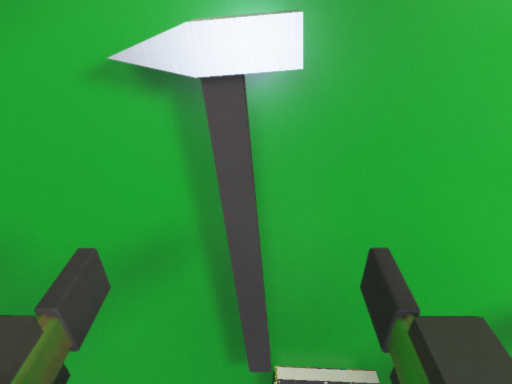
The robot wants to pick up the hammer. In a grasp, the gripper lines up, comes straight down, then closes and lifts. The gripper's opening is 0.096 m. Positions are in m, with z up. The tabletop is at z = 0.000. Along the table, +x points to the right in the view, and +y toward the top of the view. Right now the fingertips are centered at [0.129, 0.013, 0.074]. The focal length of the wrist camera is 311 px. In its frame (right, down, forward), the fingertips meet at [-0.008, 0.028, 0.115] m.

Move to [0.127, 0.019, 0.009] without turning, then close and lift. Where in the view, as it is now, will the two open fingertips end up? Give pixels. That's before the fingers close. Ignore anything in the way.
[149, 171] and [328, 171]

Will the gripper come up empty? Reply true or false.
false

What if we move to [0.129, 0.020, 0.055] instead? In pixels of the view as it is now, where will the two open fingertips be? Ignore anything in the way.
[120, 223] and [353, 223]

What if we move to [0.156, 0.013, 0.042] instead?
[193, 217] and [404, 216]
